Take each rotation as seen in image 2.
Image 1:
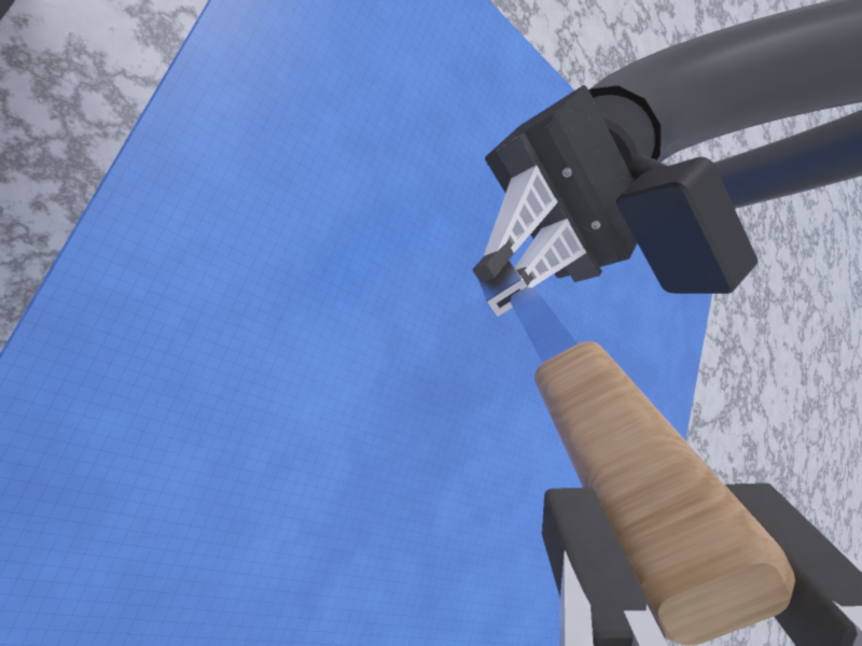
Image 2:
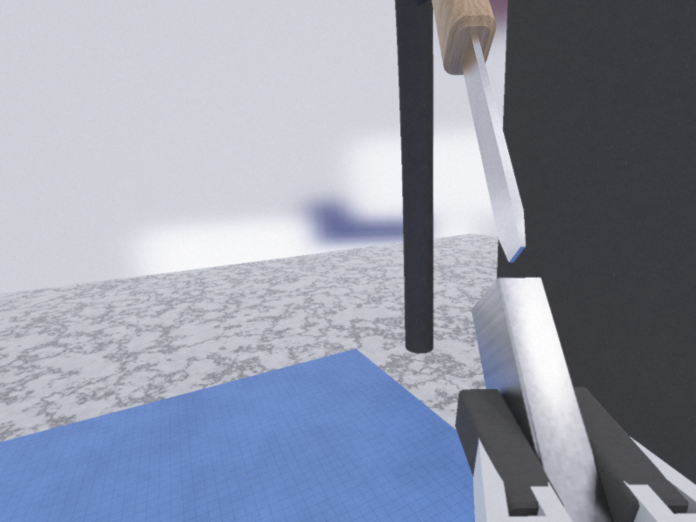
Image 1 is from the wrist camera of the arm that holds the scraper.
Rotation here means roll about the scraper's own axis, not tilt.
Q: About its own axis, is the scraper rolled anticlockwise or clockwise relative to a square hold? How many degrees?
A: Clockwise, 30°

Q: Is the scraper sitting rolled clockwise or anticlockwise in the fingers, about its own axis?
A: Clockwise

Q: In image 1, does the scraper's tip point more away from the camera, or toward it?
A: Away
